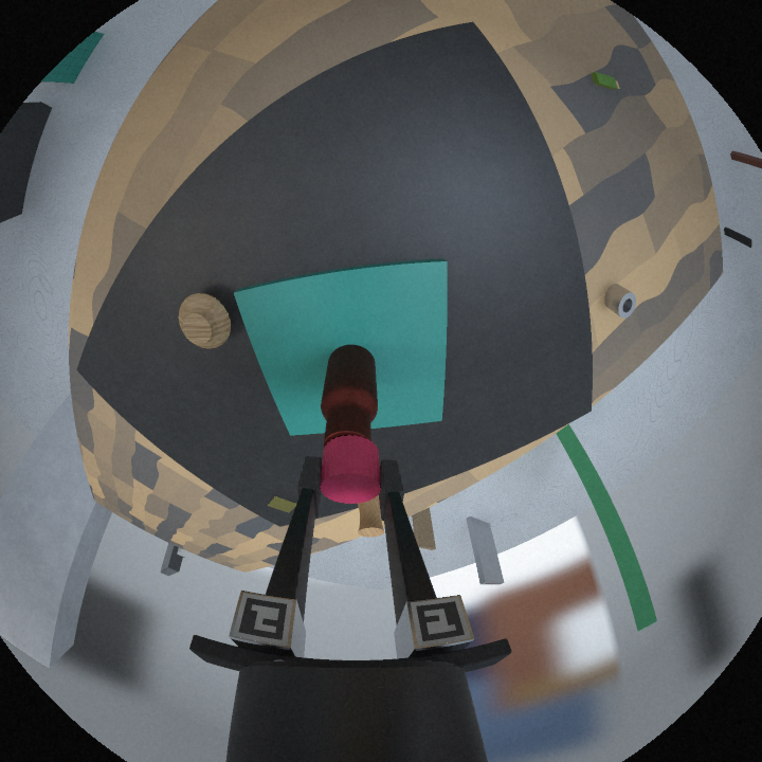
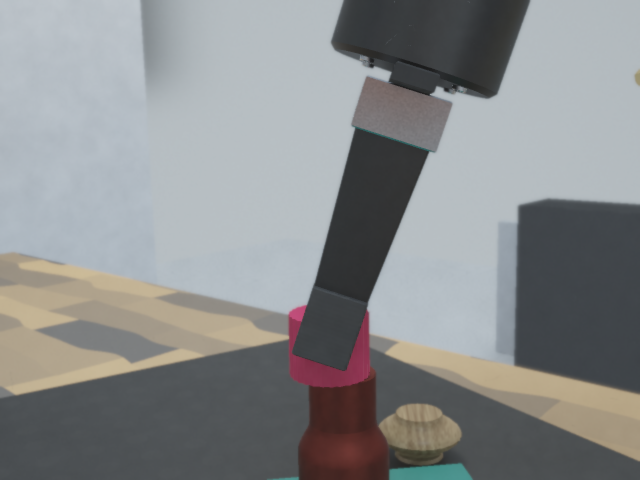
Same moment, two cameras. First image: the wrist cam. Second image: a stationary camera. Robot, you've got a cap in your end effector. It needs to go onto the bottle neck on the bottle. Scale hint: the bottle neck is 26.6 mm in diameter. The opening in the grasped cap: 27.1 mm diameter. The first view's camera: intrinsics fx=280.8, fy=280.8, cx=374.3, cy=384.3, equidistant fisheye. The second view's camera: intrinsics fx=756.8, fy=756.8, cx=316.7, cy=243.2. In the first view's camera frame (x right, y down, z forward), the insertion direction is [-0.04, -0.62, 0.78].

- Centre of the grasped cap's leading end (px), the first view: (351, 453)
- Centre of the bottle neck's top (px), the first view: (347, 447)
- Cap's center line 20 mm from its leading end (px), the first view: (350, 483)
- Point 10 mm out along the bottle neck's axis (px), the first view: (347, 462)
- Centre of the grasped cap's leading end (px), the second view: (329, 372)
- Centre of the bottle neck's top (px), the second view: (342, 371)
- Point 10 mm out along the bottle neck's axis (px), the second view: (341, 346)
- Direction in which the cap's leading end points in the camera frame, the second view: [0.02, 0.98, 0.18]
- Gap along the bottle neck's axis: 0 mm
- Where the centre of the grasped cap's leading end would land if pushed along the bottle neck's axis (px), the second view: (329, 373)
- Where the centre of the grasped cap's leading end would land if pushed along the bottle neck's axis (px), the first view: (351, 453)

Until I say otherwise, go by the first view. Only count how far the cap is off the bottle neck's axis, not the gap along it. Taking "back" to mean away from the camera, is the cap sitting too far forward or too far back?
too far back

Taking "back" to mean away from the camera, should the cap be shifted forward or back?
forward
